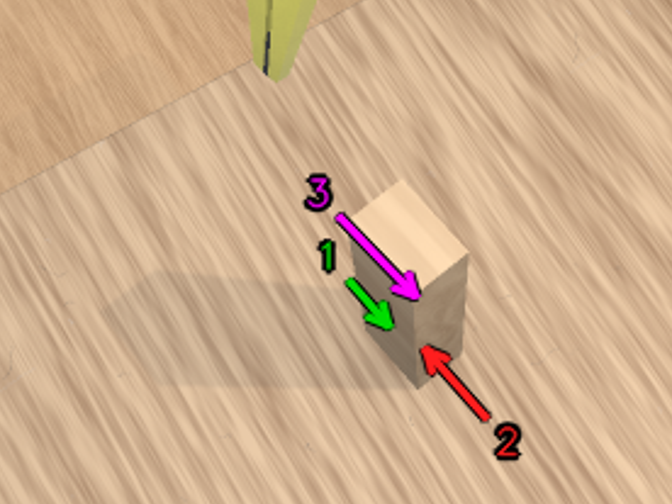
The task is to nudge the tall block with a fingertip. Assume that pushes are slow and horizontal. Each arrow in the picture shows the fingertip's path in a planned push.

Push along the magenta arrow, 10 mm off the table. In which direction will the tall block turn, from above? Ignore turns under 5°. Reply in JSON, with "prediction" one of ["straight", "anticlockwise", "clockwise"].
{"prediction": "clockwise"}
